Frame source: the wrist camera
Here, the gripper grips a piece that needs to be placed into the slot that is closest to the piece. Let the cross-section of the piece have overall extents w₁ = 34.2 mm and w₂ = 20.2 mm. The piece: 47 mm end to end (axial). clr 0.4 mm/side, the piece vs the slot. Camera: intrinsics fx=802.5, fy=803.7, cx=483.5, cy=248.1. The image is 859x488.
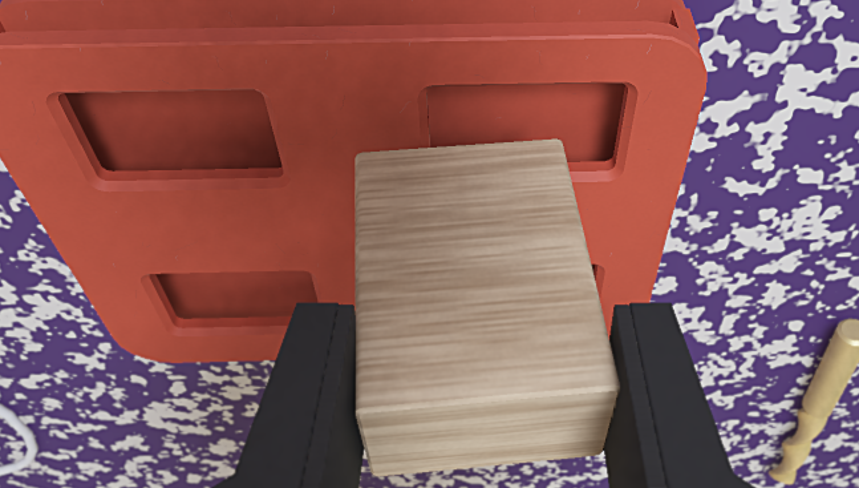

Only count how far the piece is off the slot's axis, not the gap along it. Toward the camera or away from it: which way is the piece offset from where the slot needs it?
Away
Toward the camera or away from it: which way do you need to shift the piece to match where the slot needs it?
Toward
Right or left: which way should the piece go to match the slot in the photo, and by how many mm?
Right, 12.0 mm
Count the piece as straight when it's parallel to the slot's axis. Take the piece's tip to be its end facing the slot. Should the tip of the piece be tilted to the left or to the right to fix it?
The tip should be tilted to the right.
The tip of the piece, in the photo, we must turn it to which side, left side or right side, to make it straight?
right
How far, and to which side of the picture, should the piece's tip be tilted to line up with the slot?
4° to the right
